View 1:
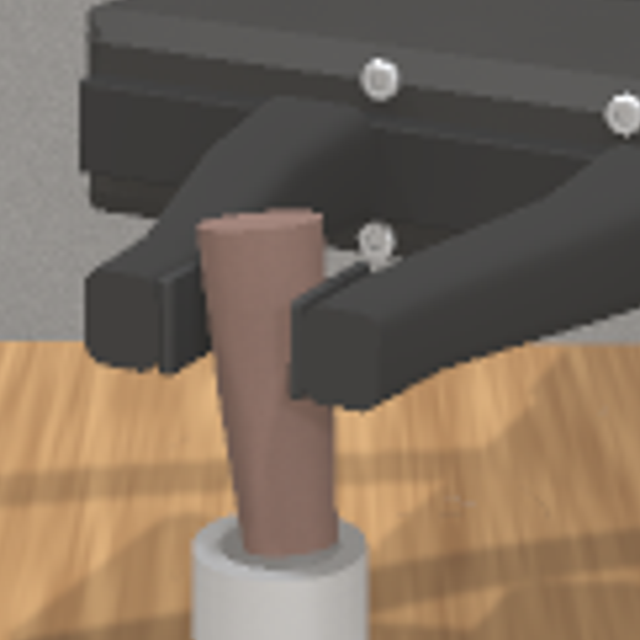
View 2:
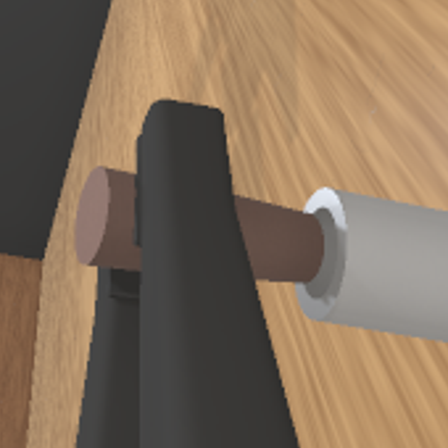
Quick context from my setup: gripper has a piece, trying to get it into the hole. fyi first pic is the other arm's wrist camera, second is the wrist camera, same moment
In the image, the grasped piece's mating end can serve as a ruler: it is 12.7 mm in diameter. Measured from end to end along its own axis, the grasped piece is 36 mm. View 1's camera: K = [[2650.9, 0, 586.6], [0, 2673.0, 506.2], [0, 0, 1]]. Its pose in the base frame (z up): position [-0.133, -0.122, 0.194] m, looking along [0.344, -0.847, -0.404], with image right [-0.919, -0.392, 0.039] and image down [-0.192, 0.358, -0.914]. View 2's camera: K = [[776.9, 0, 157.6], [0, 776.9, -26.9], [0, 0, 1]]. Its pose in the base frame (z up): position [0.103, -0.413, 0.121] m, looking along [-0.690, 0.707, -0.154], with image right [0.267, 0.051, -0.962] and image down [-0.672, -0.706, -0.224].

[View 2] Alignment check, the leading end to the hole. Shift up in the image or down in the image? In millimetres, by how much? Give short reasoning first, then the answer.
Leading end at [304, 247], hole at [318, 252]
Gap along the axis ≈ 1.2 mm
Pushed straight in, it lands at [311, 248]
Its miss has a component of 2.1 px up in the image
Scale that way ≈ 6.79 px/mm
Offset = 2.1 / 6.79 = 0.3 mm
Answer: 0.3 mm down

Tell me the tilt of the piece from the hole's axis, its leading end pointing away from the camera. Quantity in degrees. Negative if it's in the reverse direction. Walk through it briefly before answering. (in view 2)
If it were straight, the piece would be seen about 67° from end-on
It's seen about 56° from end-on
Its tail end leans 67 - 56 = 11° toward the camera, so its leading end points away from the camera
Answer: +11

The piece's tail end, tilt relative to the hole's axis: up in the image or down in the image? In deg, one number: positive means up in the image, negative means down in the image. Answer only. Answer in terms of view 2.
-1

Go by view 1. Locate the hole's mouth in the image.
[279, 544]

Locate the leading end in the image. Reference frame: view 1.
[290, 543]

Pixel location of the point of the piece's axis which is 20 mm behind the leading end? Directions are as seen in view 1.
[273, 364]

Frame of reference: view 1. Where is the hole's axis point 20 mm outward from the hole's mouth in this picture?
[278, 375]

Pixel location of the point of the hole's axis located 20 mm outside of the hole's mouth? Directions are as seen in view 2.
[193, 229]

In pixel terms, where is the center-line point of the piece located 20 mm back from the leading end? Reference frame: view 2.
[190, 229]

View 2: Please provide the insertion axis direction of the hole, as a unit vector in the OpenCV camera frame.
[0.96, 0.22, 0.15]

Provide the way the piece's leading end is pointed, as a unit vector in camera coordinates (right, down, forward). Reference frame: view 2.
[0.91, 0.25, 0.34]

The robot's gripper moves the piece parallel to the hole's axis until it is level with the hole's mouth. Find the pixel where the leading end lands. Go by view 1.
[290, 553]

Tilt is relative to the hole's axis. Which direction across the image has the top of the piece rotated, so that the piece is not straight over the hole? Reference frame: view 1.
Left

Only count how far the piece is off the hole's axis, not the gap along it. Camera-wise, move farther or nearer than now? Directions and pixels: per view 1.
Farther

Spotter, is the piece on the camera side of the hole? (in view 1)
Yes
